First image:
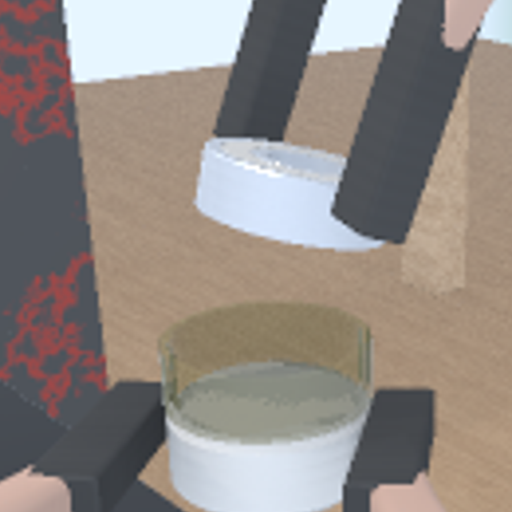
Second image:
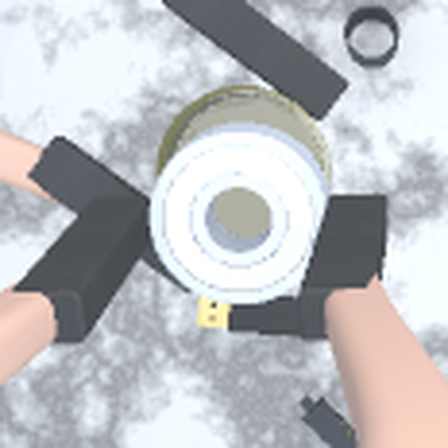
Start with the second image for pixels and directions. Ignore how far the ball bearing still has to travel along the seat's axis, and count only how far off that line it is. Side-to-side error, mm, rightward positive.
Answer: 2.0 mm
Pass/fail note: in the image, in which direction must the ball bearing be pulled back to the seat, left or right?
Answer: Left
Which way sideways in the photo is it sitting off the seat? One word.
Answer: right
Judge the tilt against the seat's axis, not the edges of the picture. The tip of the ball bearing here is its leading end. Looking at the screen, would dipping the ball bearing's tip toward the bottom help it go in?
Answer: Yes
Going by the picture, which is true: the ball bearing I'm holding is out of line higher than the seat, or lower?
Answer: lower
